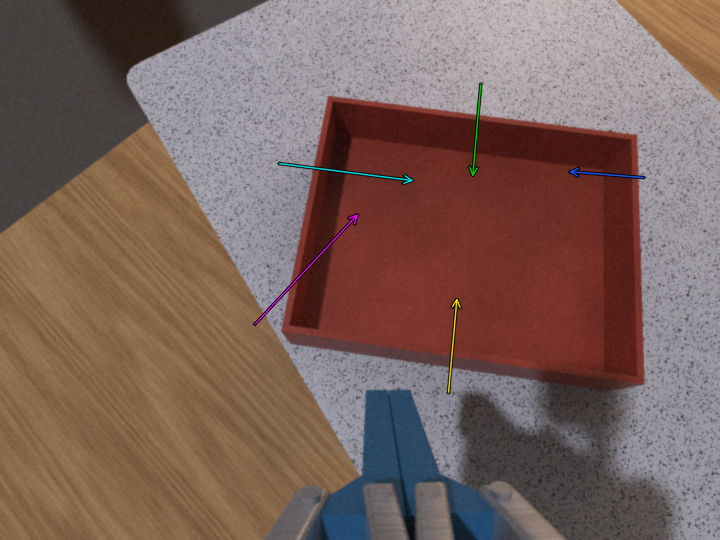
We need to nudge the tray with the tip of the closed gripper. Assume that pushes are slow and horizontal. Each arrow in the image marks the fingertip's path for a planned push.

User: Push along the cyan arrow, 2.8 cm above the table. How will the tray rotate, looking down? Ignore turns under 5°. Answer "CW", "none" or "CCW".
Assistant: CW
